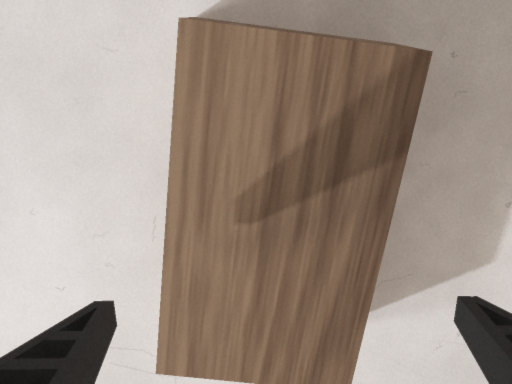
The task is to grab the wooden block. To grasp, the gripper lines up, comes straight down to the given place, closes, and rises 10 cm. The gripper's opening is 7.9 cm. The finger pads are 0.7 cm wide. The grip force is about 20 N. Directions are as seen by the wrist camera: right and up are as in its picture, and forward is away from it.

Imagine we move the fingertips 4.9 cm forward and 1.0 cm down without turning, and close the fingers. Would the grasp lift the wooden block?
Yes

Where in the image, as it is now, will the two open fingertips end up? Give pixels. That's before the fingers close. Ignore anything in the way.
(157, 305) and (393, 302)
